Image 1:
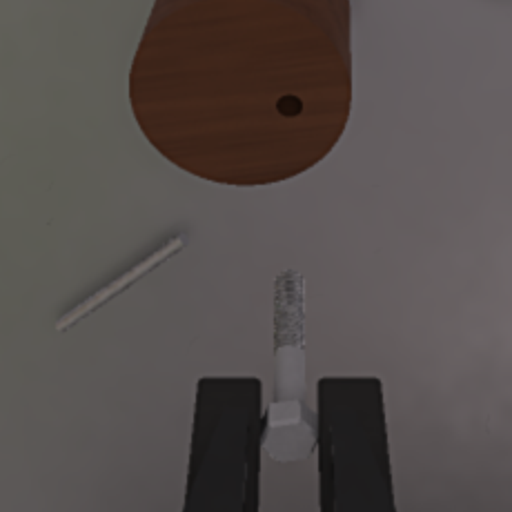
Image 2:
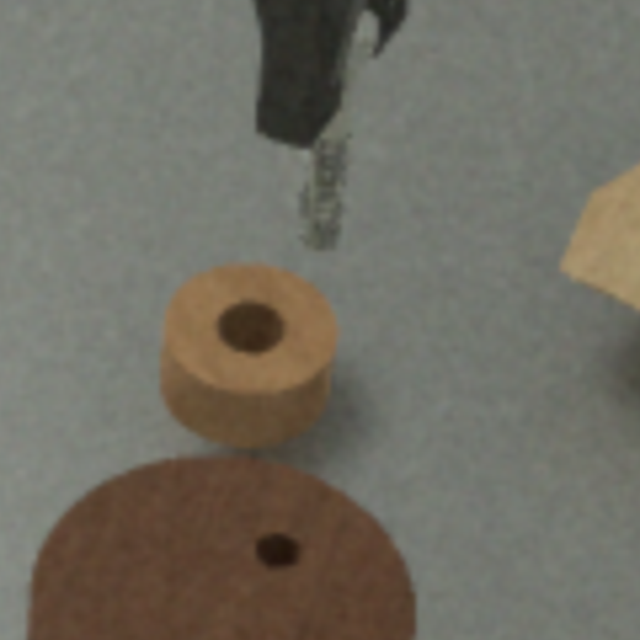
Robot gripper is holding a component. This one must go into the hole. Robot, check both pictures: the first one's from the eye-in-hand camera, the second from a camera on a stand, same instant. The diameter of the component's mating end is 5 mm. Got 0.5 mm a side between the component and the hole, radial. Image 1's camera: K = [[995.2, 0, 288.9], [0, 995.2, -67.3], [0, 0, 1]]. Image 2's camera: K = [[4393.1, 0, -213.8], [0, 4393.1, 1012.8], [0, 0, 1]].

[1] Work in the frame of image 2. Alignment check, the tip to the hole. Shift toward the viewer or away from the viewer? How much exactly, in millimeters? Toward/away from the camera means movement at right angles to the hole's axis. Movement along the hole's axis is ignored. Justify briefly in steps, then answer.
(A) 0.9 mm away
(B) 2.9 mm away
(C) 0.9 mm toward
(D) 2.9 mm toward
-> Image 2: tip at (318, 239), hole at (277, 551)
Image 1: tip at (289, 280), hole at (289, 106)
Let g be the gap along the axis, d the offset away from image 2's camera, and s the offset to the right in image 2
s ≈ -0.3 mm
In image 2 it looks 37.1 mm out along the axis: 0.64 g + 0.77 d = 37.1
In image 1 it looks 29.3 mm out along the axis: 0.56 g - 0.34 d + 0.75 s = 29.3
Solving: g = 54.5 mm, d = 2.9 mm
Final answer: D
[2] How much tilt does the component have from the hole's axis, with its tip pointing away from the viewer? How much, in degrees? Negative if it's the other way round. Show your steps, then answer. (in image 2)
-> Tip at (318, 239)
10 mm back along its center line: (325, 175)
If it were straight, that would be at (327, 179)
The difference has a component of 4.1 px away from the viewer
At about 6.23 px/mm, that's 4.1 / 6.23 = 0.7 mm
Its tail end leans asin(0.7 / 10) = 4° that way, so its tip points toward the viewer
Final answer: -4
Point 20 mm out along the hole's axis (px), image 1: (284, 161)
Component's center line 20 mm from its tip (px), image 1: (289, 370)
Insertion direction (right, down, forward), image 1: [0.05, -0.41, 0.91]
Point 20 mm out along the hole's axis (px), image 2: (292, 449)
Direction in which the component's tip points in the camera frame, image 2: [0.02, 0.60, 0.80]
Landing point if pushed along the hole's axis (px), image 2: (278, 532)
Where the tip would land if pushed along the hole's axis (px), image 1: (302, 101)
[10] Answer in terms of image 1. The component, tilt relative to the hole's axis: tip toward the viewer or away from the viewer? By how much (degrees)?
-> 3° away
